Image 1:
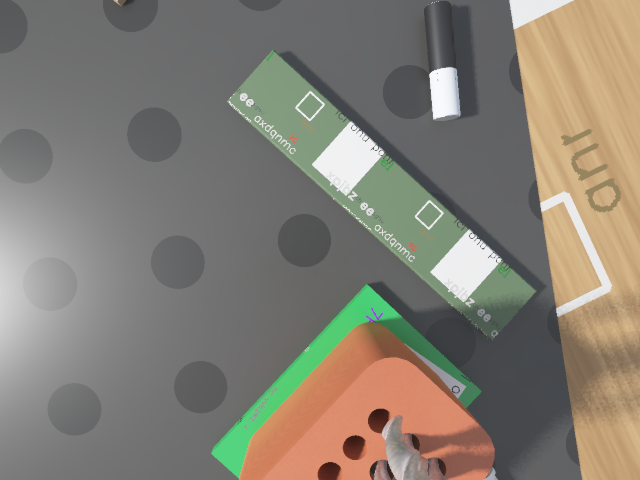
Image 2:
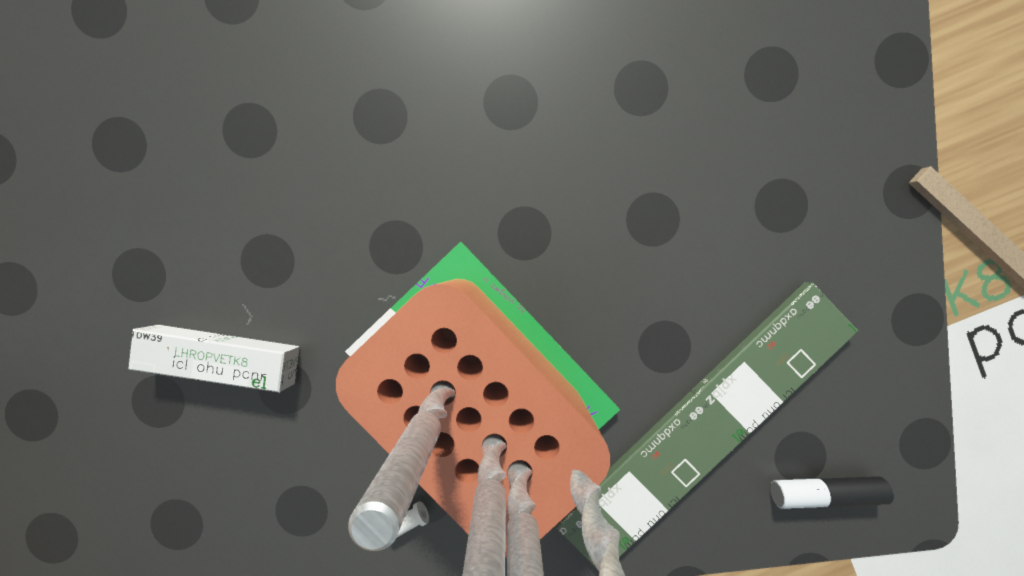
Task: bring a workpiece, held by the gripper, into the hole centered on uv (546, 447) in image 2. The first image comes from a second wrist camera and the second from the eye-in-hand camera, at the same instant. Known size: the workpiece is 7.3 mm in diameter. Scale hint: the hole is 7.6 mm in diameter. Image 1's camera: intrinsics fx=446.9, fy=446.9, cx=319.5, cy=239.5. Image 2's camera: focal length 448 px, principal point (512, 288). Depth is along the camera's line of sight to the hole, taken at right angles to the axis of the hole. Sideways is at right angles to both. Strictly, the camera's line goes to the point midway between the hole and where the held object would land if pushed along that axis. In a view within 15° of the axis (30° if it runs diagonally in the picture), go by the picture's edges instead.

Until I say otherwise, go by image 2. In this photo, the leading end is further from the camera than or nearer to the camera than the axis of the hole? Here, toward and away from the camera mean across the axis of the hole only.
Further

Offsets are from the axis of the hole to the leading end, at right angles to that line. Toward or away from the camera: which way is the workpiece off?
Away from the camera

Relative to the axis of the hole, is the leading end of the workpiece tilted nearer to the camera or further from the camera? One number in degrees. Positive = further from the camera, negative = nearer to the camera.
+1

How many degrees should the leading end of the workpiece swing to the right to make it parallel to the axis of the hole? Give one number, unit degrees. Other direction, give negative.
0
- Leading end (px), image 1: (392, 426)
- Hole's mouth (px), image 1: (380, 420)
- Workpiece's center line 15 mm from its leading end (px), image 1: (404, 457)
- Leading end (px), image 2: (582, 480)
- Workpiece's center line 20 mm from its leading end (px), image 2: (597, 525)
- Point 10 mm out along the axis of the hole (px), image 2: (549, 462)
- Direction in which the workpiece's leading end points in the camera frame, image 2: [0.00, -0.04, 1.00]
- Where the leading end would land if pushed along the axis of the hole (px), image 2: (571, 448)
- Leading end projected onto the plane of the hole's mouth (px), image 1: (380, 396)

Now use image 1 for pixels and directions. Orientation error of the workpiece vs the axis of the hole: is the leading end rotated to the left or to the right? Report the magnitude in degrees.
1° right

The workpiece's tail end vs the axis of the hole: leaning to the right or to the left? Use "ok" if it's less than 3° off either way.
ok
